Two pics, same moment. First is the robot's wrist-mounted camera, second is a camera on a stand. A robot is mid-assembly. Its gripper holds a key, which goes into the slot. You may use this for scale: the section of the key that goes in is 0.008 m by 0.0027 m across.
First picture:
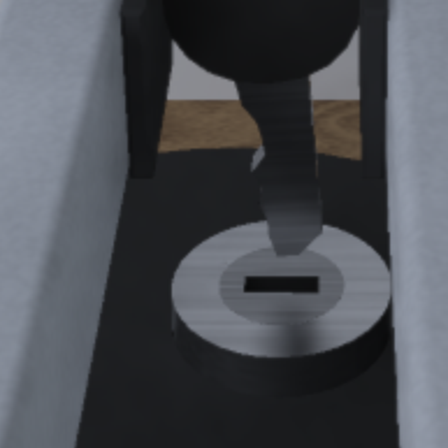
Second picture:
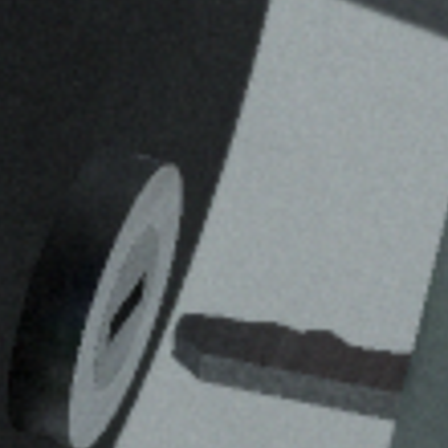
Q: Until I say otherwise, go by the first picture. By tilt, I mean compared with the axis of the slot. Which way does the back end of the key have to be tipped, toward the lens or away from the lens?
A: Away from the lens

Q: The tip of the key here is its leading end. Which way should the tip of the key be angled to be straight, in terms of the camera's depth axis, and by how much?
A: Toward the camera, 4°

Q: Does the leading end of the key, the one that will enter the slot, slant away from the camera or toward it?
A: away

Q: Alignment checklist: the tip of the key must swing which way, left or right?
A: left

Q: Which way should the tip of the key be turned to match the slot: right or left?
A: Left

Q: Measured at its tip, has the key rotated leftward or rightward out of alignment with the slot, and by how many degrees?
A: Rightward, 4°

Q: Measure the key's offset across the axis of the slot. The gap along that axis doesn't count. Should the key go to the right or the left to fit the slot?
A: It should go to the left.

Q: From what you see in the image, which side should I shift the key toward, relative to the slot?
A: The left
